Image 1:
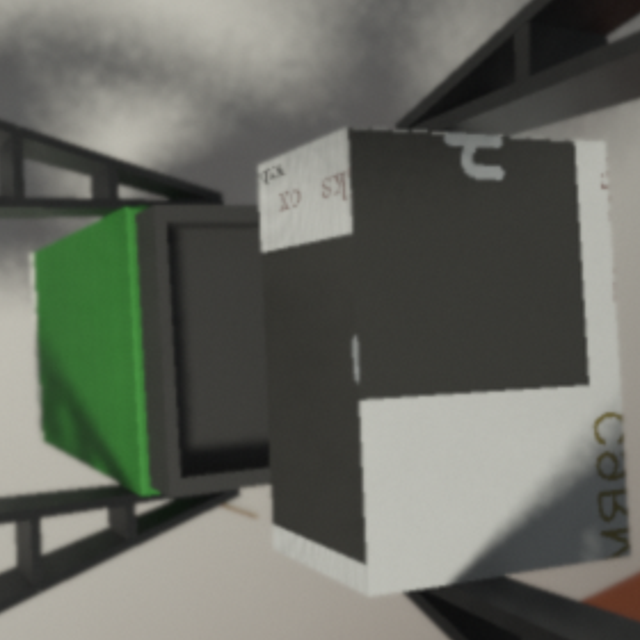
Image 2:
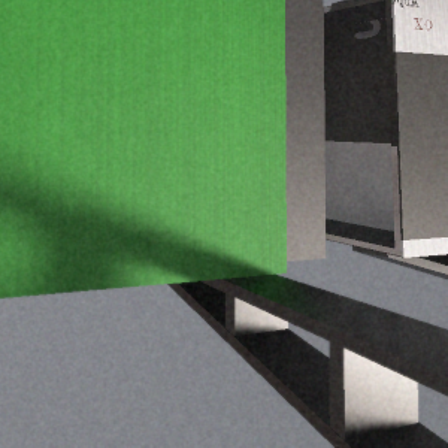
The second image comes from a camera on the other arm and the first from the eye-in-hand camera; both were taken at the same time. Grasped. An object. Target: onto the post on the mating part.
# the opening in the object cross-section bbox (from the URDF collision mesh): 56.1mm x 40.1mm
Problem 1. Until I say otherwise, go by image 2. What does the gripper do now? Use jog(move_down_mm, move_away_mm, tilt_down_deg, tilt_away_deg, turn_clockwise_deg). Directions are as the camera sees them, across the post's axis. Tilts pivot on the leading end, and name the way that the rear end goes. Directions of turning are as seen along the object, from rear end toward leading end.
jog(-1.2, -8.4, 0, 0, -1)
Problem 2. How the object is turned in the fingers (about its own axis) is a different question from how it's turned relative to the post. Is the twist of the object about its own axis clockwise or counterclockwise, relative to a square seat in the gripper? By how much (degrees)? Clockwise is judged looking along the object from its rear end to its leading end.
counterclockwise, 3.1 deg
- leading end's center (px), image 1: [383, 349]
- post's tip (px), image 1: [254, 344]
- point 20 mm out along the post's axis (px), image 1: [309, 345]
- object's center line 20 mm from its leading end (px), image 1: [472, 351]
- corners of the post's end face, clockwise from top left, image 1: [153, 205], [332, 204], [349, 475], [169, 497]
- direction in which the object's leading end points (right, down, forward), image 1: [-0.31, 0.06, 0.95]
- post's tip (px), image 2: [247, 116]
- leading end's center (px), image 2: [309, 122]
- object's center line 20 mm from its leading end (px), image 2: [366, 123]
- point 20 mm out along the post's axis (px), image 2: [313, 117]
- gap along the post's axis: 29 mm
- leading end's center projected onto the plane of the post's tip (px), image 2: [220, 120]
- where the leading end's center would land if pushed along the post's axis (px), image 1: [293, 348]
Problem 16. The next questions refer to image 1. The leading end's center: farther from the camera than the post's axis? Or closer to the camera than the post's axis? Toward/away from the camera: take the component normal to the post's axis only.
farther
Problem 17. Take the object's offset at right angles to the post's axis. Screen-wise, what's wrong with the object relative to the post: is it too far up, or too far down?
It's too far down on the screen.
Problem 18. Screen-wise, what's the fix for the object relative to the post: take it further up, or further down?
Take it further up on the screen.
